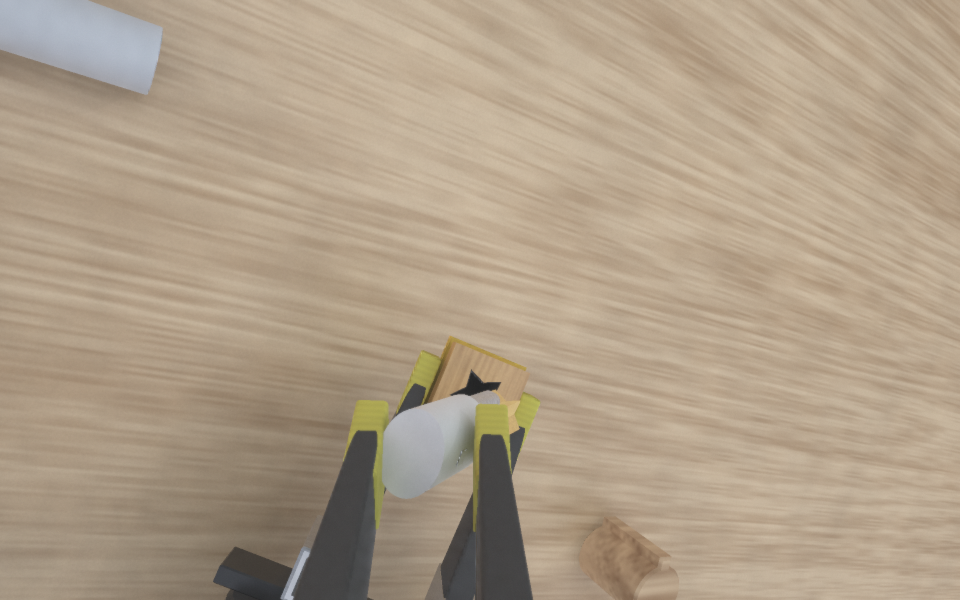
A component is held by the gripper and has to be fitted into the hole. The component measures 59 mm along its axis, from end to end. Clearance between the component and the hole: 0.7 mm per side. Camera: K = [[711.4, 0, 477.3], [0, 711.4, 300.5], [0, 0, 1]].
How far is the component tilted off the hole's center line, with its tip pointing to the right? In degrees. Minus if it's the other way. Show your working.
Tip at x=502, y=412
50 mm back along its center line: x=429, y=445
If it were straight, that would be at x=534, y=440
The difference has a component of 102.5 px to the left
At about 4.74 px/mm, that's 102.5 / 4.74 = 21.6 mm
Its tail end leans asin(21.6 / 50) = 26° that way, so its tip points to the right
=> 26
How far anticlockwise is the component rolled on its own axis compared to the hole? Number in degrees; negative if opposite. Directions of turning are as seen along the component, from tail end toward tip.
2
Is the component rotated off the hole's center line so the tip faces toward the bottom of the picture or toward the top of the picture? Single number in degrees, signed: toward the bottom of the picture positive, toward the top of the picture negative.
-2
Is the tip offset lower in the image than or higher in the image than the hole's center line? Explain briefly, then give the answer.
Tip at x=502, y=412, hole at x=477, y=396
Gap along the axis ≈ 21.5 mm
Pushed straight in, it lands at x=492, y=404
Its miss has a component of 8.0 px toward the bottom of the picture
Scale that way ≈ 3.27 px/mm
Offset = 8.0 / 3.27 = 2.4 mm
=> Lower
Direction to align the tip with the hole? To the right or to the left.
Left
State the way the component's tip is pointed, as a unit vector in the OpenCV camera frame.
[0.34, 0.01, 0.94]
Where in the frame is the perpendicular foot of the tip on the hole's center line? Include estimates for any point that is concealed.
x=485, y=403
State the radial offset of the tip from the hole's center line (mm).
5.3
